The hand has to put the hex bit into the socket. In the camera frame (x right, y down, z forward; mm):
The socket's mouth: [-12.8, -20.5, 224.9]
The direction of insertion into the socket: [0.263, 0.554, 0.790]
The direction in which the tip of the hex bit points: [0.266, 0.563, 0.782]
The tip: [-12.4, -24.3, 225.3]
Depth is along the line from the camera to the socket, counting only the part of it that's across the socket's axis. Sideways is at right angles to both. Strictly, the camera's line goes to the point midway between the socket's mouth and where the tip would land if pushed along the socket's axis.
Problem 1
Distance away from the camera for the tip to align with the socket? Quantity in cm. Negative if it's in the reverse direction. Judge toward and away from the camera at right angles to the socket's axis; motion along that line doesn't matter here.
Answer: -0.3
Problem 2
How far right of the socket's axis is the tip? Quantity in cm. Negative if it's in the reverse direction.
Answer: 0.2
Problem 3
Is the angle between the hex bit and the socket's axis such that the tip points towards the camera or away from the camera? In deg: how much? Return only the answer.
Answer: 1° towards
